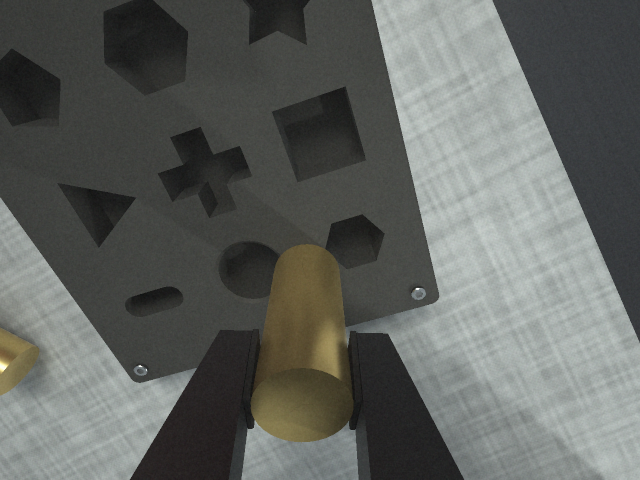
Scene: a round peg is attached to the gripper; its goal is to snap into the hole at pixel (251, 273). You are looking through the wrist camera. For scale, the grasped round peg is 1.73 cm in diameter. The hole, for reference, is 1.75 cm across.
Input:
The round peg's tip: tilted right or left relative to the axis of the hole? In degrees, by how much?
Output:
0°
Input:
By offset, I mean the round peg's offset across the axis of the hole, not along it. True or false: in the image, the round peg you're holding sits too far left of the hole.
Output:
False
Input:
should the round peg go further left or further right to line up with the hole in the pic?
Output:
further left
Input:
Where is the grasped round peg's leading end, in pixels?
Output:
(307, 273)
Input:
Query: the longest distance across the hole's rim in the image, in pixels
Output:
66
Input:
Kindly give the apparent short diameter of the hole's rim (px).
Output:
56
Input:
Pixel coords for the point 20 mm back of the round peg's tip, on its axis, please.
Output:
(305, 319)
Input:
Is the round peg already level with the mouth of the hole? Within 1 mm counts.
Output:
yes
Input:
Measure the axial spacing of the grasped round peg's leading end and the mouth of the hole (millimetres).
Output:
0.2
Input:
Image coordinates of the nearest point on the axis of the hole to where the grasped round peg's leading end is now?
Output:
(251, 273)
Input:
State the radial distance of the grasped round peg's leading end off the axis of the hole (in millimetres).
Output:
14.8
